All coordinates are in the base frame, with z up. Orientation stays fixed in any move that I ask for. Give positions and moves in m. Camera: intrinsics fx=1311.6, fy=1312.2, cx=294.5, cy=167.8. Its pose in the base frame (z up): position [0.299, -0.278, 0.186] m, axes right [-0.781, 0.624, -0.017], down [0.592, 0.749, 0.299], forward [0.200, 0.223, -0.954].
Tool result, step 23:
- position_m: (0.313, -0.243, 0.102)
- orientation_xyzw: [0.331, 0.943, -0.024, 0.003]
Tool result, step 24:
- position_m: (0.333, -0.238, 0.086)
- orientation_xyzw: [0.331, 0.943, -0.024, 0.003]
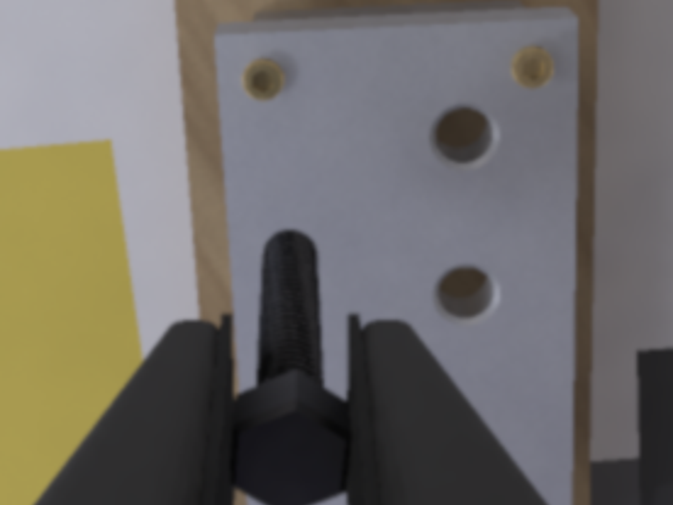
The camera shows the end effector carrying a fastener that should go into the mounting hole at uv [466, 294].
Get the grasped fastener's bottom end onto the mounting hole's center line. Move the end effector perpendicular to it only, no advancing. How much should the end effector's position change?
(-0.008, 0.024, 0.000)

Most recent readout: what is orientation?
[0.331, 0.943, -0.024, 0.003]

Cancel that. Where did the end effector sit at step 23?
(0.313, -0.243, 0.102)
